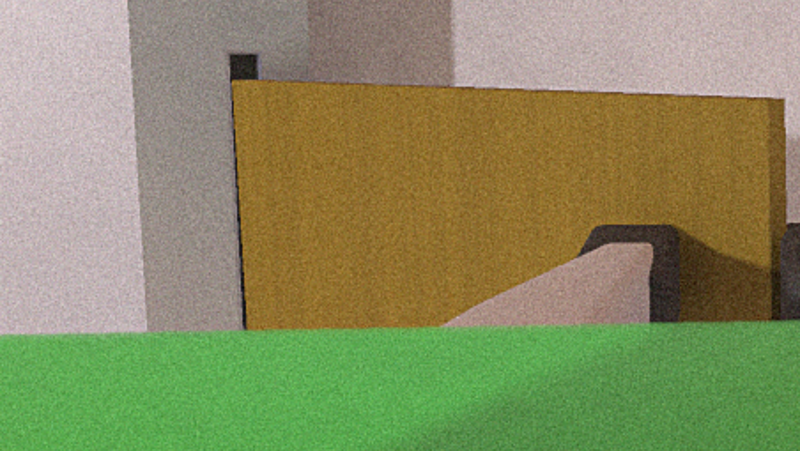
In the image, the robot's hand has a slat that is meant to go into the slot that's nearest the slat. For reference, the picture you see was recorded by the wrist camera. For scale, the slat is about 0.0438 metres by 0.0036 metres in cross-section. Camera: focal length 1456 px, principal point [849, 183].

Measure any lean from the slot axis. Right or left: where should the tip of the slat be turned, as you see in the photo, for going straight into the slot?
right
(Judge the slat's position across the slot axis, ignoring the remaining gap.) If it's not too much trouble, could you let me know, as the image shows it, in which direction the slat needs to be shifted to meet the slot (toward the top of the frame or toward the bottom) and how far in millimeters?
Toward the top of the frame, 3 mm
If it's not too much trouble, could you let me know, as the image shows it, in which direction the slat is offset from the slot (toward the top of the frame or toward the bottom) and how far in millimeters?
Toward the bottom of the frame, 3 mm
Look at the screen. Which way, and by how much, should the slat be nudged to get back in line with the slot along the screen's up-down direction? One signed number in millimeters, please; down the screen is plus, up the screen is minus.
-3 mm
